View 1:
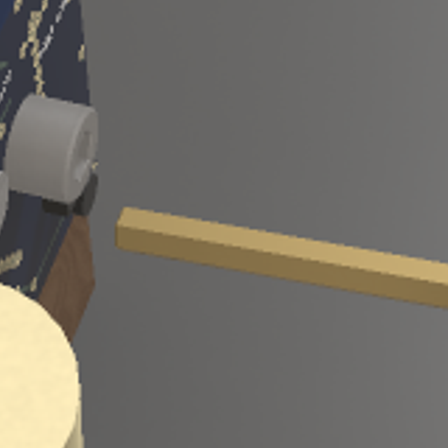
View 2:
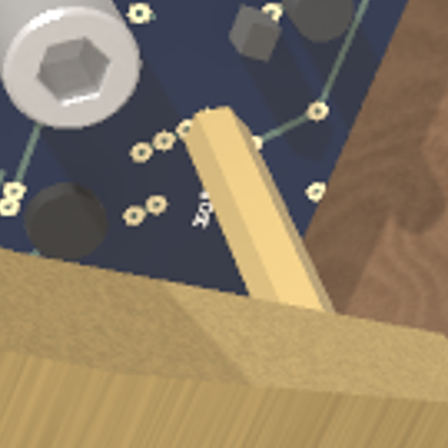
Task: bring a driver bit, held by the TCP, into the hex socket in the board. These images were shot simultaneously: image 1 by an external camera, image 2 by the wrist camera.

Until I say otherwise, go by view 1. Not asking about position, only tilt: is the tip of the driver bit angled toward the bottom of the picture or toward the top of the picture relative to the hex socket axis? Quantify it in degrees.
Down, 3°

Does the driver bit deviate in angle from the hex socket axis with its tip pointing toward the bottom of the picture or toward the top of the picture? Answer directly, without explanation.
Down

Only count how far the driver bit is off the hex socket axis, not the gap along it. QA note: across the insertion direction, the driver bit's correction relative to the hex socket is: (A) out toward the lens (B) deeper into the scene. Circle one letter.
A

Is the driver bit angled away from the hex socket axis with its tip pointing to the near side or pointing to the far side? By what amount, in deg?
Far side, 4°

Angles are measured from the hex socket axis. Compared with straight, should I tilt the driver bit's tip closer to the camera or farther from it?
Closer to the camera.
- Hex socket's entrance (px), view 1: (83, 155)
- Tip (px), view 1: (120, 228)
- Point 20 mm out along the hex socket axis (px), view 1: (264, 196)
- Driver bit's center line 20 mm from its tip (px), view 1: (297, 260)
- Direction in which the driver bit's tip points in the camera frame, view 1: [-0.96, -0.10, 0.26]
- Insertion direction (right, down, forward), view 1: [-0.97, -0.17, 0.20]
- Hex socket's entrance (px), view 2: (74, 71)
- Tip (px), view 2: (215, 132)
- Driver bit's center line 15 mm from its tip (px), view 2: (259, 230)
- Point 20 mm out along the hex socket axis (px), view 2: (147, 207)
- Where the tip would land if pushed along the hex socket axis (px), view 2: (201, 109)
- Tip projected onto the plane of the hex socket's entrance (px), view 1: (88, 220)
